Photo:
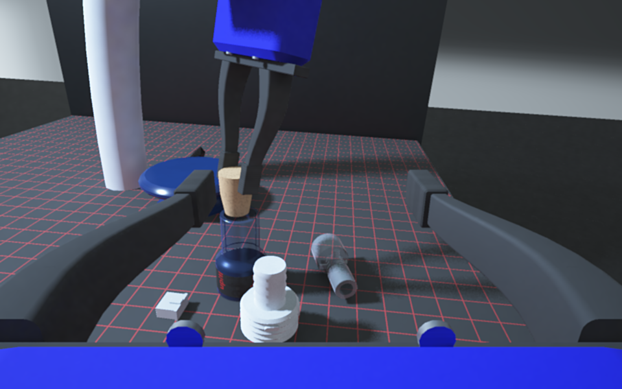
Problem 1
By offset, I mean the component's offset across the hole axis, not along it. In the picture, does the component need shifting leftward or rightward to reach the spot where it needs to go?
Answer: It needs shifting rightward.
